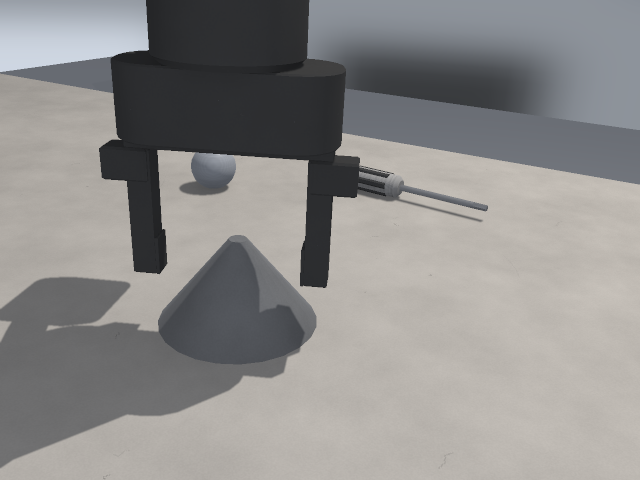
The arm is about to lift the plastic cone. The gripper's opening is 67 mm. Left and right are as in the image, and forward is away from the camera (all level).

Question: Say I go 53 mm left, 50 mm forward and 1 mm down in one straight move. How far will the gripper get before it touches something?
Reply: About 21 mm
